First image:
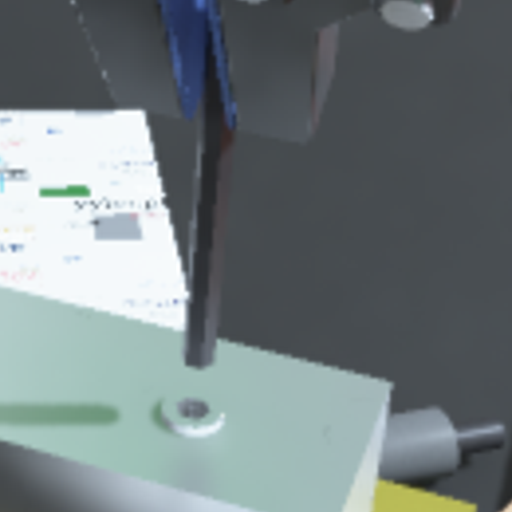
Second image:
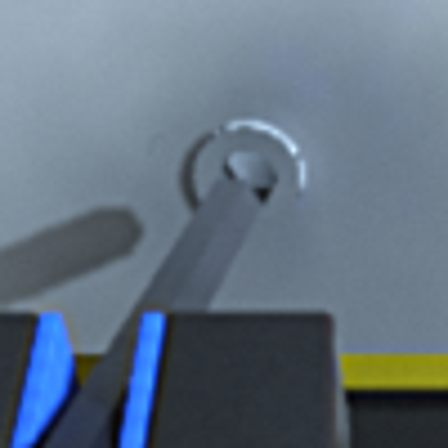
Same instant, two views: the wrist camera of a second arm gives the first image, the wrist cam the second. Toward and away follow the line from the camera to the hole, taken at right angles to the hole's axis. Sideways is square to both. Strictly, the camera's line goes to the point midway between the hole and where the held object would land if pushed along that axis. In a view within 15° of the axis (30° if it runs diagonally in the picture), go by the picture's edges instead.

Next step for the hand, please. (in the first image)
It's lined up and straight, so push it straight in.
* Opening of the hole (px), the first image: [192, 408]
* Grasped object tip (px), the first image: [197, 360]
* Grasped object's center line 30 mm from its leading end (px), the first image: [214, 157]
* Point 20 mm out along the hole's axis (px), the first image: [203, 281]
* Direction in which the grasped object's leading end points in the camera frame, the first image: [-0.01, 0.84, 0.54]
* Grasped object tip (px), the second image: [232, 204]
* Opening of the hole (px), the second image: [247, 178]
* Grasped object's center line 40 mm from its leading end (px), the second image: [116, 405]
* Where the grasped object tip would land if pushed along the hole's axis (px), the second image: [248, 177]
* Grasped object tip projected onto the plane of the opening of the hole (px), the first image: [193, 408]
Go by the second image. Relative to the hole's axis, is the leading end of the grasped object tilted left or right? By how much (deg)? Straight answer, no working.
0°
